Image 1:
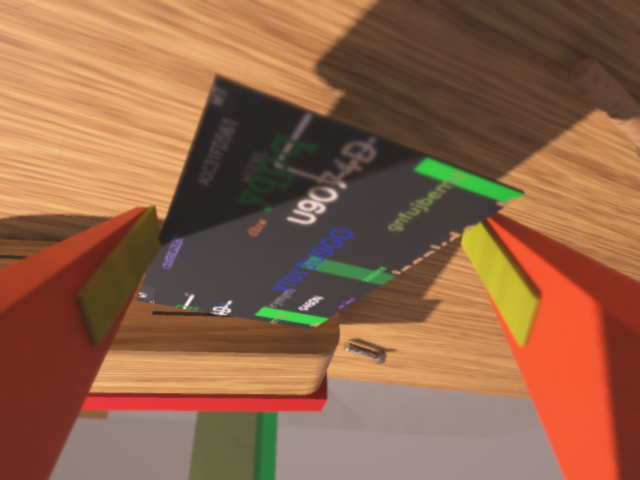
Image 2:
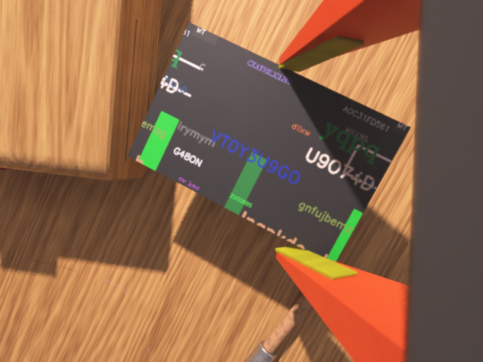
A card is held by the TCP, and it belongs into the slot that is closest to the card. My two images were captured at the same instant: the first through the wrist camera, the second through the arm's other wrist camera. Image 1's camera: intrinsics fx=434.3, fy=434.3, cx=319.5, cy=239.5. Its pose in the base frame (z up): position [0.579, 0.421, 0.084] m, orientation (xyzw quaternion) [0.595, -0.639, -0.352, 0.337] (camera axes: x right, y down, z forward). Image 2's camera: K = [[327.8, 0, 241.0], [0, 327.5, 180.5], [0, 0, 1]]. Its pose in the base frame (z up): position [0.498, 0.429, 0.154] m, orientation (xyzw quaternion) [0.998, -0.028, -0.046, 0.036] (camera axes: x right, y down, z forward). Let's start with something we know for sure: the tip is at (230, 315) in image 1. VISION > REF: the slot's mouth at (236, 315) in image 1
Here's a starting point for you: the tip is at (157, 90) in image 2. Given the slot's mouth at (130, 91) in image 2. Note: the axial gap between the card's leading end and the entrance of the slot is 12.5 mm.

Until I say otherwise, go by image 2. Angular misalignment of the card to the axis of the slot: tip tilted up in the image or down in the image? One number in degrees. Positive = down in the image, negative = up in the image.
-20
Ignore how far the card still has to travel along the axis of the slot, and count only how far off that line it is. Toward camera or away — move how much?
4.8 mm away from the camera.
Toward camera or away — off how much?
4.8 mm toward the camera.
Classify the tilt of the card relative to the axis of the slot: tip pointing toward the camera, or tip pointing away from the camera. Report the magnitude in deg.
6° away
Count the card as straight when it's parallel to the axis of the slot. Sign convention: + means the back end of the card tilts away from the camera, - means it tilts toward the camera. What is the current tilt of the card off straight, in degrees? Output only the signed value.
-6
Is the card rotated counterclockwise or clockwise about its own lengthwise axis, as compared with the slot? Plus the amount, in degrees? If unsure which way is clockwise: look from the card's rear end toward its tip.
1° clockwise
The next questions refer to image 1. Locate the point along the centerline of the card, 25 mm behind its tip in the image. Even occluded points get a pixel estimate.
(258, 286)
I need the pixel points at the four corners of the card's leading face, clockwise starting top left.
(142, 298), (307, 326), (307, 329), (141, 301)
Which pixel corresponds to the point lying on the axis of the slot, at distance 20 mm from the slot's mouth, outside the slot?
(232, 289)
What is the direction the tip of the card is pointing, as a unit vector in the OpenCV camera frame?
[-0.44, 0.43, 0.78]
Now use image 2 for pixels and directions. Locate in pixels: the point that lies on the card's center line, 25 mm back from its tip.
(216, 120)
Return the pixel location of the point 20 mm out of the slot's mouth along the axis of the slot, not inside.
(181, 96)
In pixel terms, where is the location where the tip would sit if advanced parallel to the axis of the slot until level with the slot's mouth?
(125, 87)
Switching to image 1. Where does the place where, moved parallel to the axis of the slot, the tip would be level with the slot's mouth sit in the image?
(233, 329)
